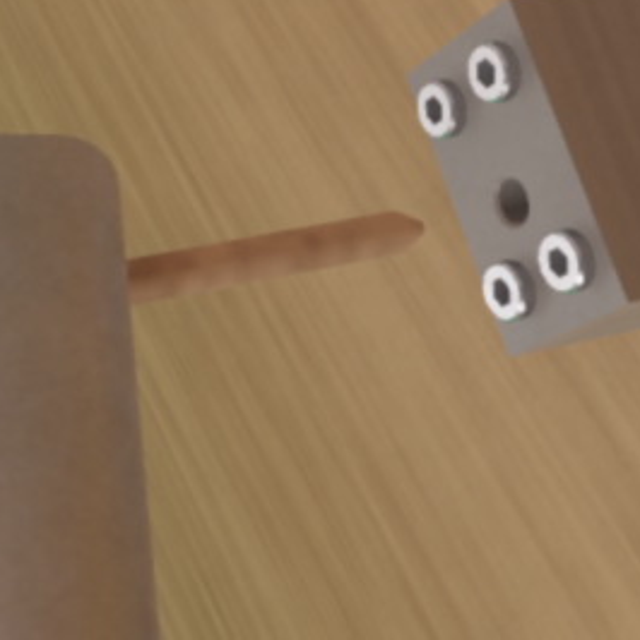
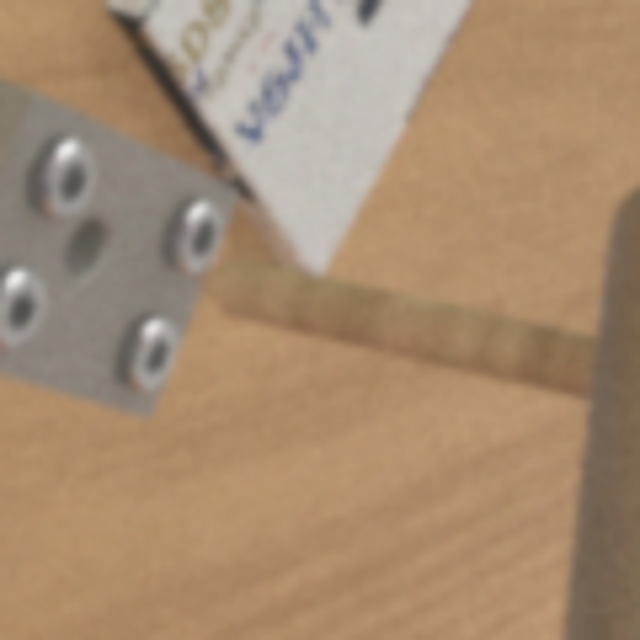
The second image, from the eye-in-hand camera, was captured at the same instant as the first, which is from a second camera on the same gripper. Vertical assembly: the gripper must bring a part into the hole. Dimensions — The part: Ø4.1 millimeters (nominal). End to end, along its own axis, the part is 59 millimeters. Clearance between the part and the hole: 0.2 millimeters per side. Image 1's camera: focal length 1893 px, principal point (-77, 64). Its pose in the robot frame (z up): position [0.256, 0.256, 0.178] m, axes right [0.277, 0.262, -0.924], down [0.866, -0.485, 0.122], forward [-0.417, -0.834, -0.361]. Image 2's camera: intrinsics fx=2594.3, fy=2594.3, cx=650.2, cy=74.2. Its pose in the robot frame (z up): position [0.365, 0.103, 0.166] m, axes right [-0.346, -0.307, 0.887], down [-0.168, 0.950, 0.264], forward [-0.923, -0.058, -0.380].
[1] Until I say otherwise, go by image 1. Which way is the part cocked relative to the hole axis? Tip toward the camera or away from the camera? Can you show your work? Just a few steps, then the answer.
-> If it were straight, the part would be seen about 55° from end-on
It's seen about 61° from end-on
Its back end leans 61 - 55 = 6° away from the camera, so its tip points toward the camera
Answer: toward

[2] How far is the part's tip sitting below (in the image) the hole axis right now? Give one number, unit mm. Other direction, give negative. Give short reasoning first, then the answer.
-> Tip at (421, 227), hole at (510, 201)
Gap along the axis ≈ 9.9 mm
Pushed straight in, it lands at (509, 211)
Its miss has a component of 9.1 px down in the image
Scale that way ≈ 10.72 px/mm
Offset = 9.1 / 10.72 = 0.8 mm
Answer: 0.8
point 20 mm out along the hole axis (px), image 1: (330, 234)
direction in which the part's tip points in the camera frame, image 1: [0.95, -0.14, 0.26]
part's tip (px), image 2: (203, 280)
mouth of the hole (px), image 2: (88, 250)
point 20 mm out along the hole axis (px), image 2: (327, 336)
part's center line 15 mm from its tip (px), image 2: (399, 324)
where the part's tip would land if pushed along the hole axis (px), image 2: (86, 238)
